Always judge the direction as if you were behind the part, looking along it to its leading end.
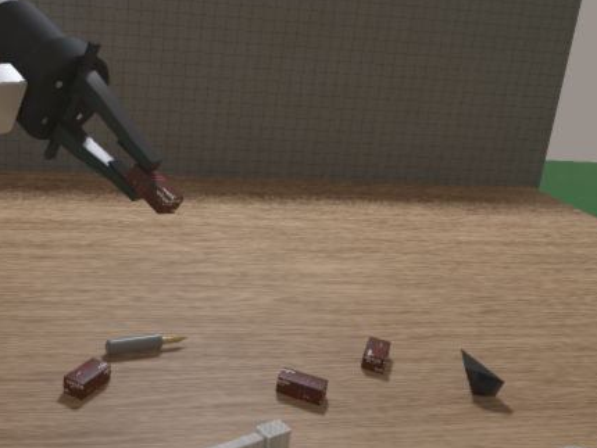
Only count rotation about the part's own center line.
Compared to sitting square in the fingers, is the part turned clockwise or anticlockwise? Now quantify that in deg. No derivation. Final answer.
12 degrees anticlockwise
